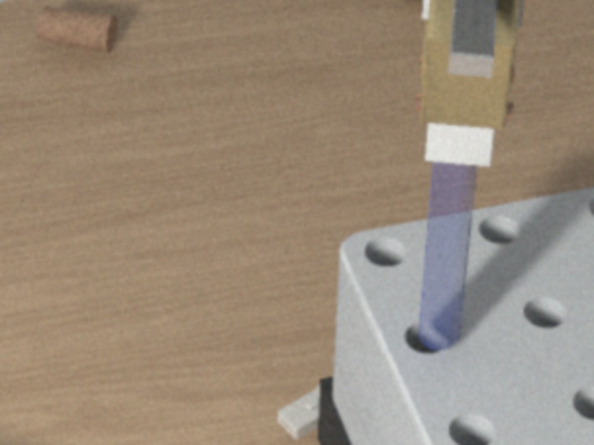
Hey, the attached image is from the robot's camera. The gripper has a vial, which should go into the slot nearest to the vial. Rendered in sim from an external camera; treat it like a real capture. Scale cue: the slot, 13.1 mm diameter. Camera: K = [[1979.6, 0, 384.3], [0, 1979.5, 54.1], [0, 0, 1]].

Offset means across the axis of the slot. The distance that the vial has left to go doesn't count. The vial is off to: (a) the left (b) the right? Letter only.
b
